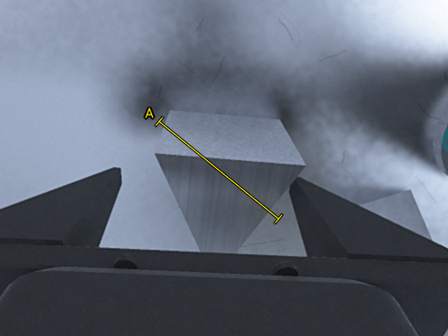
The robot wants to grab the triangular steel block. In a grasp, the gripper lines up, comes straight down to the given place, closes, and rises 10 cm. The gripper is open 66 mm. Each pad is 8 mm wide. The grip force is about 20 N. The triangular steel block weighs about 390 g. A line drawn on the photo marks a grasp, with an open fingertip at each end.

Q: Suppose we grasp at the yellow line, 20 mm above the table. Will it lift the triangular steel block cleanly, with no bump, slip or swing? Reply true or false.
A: true
